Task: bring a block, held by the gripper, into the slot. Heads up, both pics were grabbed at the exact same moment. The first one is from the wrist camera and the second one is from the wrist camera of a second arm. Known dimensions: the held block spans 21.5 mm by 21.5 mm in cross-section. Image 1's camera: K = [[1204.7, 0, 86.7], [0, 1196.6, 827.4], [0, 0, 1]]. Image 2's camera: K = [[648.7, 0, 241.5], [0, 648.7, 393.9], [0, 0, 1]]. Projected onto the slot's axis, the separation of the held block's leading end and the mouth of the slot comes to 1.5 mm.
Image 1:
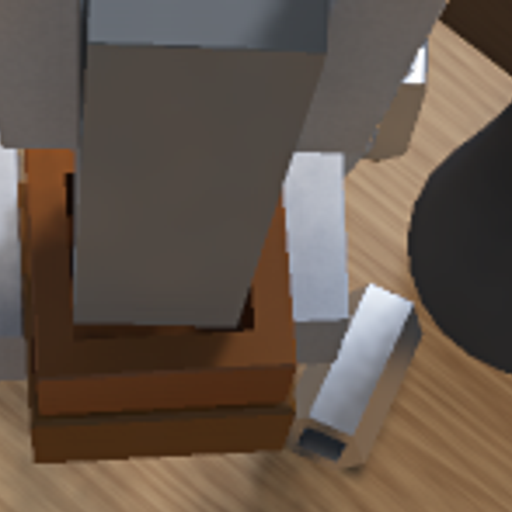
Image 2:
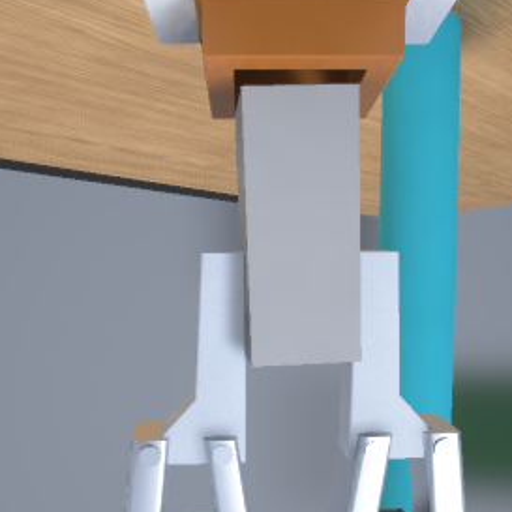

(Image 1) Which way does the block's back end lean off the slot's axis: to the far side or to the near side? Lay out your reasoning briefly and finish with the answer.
If it were straight, the block would be seen about 33° from end-on
It's seen about 30° from end-on
Its back end leans 33 - 30 = 3° to the near side, so its leading end points to the far side
=> near side

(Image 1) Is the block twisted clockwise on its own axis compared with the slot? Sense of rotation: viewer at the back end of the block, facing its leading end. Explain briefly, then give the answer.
Across its leading end, its midline runs from [74, 244] to [236, 249]
Matched to the slot, that would run from [74, 249] to [236, 244]
So it's rolled about 4° clockwise
=> yes

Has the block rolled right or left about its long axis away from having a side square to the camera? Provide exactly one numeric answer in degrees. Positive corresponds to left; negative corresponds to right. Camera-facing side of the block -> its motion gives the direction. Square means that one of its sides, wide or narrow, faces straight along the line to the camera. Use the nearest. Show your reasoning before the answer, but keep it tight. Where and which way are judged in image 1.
Across its leading end, its midline runs from [74, 244] to [236, 249]
Square to the camera, that would run from [75, 232] to [235, 261]
So it's rolled about 9° right
=> -9

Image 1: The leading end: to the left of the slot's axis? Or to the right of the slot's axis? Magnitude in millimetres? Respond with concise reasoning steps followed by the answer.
Leading end at [155, 247], slot at [158, 251]
Gap along the axis ≈ 1.5 mm
Pushed straight in, it lands at [154, 253]
Its miss has a component of 3.9 px left
Scale that way ≈ 7.49 px/mm
Offset = 3.9 / 7.49 = 0.5 mm
=> 0.5 mm left

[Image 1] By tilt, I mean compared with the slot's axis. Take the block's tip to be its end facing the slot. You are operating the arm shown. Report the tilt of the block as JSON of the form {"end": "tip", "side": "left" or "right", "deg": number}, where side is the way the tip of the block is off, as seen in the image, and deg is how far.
{"end": "tip", "side": "left", "deg": 3}

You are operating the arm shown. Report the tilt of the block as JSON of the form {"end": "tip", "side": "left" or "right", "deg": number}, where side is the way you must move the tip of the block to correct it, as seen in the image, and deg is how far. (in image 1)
{"end": "tip", "side": "right", "deg": 3}

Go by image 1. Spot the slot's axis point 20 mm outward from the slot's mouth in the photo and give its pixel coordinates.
[168, 150]

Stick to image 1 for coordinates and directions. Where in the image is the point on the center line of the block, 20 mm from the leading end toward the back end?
[171, 152]

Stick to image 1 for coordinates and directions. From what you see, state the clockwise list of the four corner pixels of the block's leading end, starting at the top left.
[74, 166], [236, 172], [236, 327], [73, 323]

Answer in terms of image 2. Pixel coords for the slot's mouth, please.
[295, 92]

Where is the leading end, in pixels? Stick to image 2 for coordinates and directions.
[291, 101]

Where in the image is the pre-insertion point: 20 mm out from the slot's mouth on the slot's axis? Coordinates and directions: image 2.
[294, 196]

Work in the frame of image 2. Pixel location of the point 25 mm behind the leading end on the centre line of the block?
[295, 230]

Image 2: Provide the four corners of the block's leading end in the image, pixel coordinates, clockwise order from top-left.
[241, 85], [358, 82], [334, 114], [234, 116]

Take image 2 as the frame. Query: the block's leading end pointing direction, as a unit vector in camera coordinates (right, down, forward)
[-0.04, -0.99, -0.16]

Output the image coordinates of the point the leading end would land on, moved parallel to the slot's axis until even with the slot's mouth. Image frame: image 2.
[292, 93]
